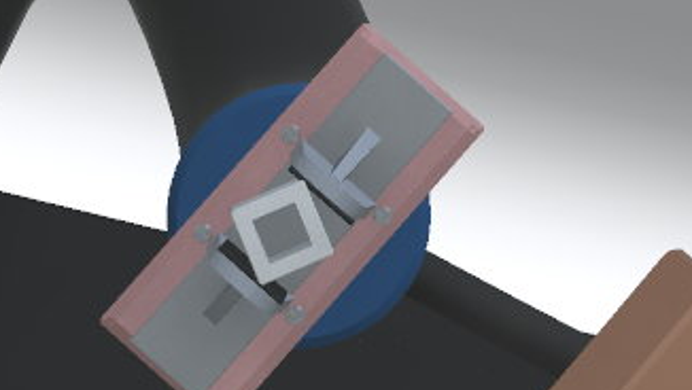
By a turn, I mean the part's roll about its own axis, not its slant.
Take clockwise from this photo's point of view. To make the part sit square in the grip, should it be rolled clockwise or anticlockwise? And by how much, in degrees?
26° anticlockwise
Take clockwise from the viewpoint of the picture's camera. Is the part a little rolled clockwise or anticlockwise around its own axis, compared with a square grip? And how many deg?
26° clockwise
